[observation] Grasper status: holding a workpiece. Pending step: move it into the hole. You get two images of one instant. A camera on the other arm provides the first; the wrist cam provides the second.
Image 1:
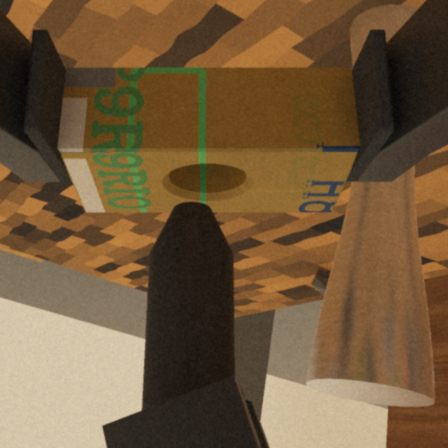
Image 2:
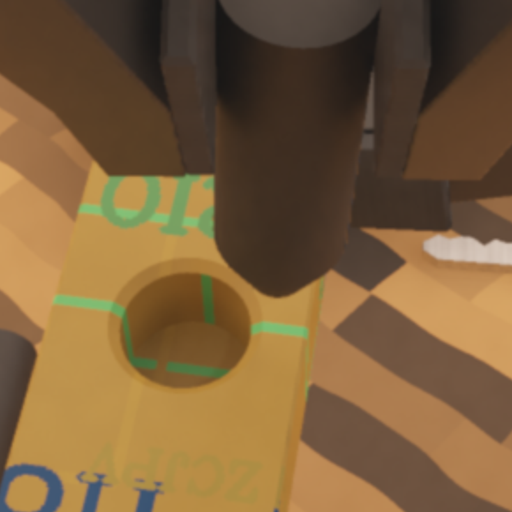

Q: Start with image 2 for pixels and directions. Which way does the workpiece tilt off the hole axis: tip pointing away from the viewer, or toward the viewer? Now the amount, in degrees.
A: 0°
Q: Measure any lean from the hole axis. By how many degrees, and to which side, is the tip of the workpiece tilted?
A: 2° to the left
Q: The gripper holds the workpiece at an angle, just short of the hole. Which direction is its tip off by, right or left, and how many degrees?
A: Left, 2 degrees
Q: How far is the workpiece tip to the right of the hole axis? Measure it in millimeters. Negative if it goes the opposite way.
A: 9.7
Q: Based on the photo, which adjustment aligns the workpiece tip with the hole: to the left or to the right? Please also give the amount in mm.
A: 9.7 mm left
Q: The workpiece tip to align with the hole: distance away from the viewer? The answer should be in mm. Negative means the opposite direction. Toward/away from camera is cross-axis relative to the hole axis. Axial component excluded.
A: -0.3
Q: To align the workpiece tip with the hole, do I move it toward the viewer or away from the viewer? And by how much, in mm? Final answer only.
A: 0.3 mm toward
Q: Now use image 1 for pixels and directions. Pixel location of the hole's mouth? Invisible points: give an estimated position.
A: [207, 183]
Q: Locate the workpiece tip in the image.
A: [192, 209]
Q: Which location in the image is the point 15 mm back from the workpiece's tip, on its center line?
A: [190, 301]
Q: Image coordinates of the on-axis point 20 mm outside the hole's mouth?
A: [207, 293]
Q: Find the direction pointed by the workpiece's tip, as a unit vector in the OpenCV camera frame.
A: [0.00, -0.88, 0.48]
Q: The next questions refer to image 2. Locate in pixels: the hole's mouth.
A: [185, 323]
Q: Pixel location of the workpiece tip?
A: [277, 271]
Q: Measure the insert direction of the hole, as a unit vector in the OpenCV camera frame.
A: [-0.03, 0.59, 0.81]
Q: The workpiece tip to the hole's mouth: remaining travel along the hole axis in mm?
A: 8.9 mm
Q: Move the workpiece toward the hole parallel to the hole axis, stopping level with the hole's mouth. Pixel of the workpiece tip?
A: [277, 315]
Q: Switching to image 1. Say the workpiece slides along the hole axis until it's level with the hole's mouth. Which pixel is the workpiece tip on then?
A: [192, 160]
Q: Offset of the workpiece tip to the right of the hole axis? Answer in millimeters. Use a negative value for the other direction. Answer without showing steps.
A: -2.6
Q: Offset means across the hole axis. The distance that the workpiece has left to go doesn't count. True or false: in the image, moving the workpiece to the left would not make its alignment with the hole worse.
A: False
